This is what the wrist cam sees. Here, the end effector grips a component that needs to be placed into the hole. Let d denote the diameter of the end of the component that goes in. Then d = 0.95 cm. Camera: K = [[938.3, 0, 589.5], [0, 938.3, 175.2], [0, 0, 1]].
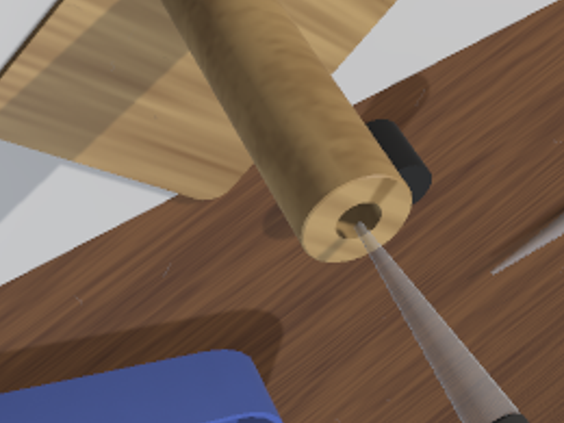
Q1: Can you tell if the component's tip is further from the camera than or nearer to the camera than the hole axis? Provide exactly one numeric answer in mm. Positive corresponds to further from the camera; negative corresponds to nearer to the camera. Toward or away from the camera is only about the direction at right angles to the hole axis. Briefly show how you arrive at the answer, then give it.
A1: Tip at [358, 225], hole at [359, 220]
Gap along the axis ≈ 0.2 mm
Pushed straight in, it lands at [358, 225]
Its miss has a component of 3.4 px further from the camera
Scale that way ≈ 2.99 px/mm
Offset = 3.4 / 2.99 = 1.1 mm
=> +1.1
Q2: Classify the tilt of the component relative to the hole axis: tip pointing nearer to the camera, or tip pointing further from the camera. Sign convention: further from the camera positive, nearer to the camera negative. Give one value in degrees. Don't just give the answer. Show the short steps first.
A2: If it were straight, the component would be seen about 53° from end-on
It's seen about 52° from end-on
Its back end leans 53 - 52 = 1° nearer to the camera, so its tip points further from the camera
=> +1
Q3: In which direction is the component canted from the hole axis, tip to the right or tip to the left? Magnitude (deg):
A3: 2 deg left
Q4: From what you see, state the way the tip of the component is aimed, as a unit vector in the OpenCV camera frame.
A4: [-0.58, -0.63, 0.52]
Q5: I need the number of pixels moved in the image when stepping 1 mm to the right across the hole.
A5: 5.1
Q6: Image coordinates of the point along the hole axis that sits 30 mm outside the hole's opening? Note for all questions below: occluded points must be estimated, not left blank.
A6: [427, 329]
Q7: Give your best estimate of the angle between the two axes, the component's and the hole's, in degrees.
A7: 2
